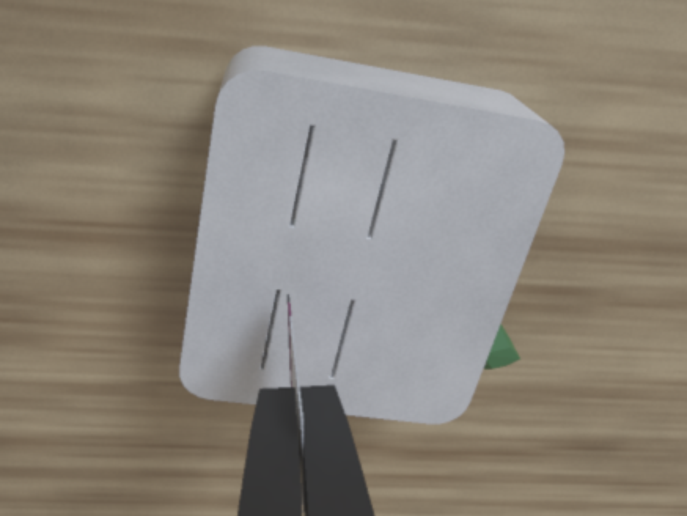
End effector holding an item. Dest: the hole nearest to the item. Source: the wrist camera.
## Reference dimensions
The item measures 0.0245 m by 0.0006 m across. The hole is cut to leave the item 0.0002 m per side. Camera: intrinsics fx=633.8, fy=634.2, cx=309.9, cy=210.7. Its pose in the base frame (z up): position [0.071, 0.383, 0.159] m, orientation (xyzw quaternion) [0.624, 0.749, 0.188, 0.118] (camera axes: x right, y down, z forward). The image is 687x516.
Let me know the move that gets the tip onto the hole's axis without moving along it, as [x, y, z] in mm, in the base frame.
[3.4, -4.3, 0.0]
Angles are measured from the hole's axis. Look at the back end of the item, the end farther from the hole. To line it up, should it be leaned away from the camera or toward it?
Away
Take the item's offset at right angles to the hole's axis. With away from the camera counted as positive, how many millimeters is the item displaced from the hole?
-2.5 mm
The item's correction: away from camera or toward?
Away from the camera.
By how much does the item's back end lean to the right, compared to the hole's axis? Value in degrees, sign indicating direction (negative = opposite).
+1.7
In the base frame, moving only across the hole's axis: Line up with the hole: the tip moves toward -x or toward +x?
+x
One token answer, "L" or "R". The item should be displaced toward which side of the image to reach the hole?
L
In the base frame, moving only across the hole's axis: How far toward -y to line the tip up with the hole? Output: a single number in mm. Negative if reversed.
+4.3
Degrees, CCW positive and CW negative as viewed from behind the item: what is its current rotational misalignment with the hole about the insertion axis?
11.9°
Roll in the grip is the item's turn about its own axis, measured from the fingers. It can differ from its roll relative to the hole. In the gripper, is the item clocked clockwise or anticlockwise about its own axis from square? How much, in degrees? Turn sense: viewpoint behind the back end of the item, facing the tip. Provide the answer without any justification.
Anticlockwise, 0.1 degrees
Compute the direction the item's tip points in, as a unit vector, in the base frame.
[0.06, -0.02, -1.00]
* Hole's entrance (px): [270, 331]
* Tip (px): [289, 337]
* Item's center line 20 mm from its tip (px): [294, 389]
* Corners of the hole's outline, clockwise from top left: [276, 290], [280, 290], [264, 369], [260, 369]
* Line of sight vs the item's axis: 33.4 degrees
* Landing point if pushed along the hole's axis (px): [288, 322]
